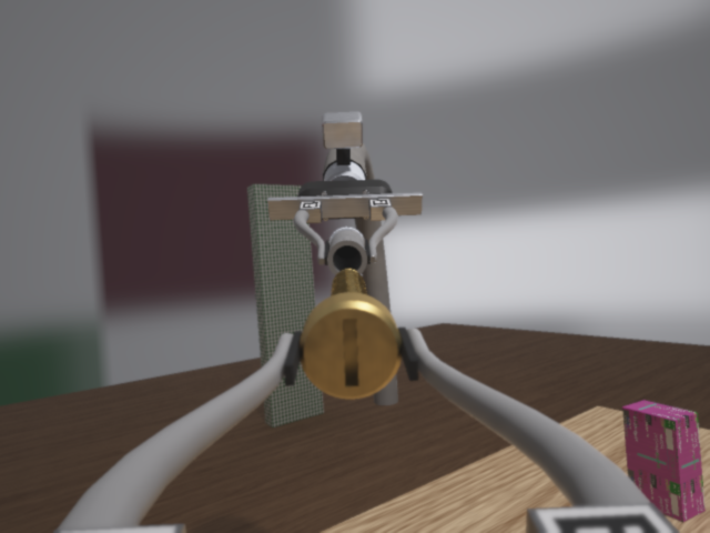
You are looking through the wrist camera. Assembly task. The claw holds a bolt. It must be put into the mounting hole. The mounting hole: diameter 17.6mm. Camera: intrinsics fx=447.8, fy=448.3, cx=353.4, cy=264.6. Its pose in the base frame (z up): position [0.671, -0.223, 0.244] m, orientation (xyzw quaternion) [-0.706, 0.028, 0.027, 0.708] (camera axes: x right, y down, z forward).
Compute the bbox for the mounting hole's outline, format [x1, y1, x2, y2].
[332, 245, 362, 274]

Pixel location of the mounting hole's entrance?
[347, 259]

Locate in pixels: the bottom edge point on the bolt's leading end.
[348, 299]

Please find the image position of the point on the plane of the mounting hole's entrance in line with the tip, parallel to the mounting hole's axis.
[347, 264]

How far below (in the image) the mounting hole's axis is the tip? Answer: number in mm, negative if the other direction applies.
3

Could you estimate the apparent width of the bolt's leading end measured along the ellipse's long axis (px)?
30 px

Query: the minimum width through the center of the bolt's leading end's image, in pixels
29 px

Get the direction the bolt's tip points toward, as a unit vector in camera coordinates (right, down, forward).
[-0.02, -0.19, 0.98]

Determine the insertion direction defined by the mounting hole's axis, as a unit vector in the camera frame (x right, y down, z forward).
[-0.02, -0.19, 0.98]

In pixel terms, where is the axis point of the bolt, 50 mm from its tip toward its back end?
[349, 315]

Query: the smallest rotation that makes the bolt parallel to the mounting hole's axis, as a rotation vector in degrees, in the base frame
[0, 0, 0]

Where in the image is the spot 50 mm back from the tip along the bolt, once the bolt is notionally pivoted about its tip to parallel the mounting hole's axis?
[349, 315]

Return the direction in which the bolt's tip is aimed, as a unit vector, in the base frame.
[-0.01, 0.98, 0.19]
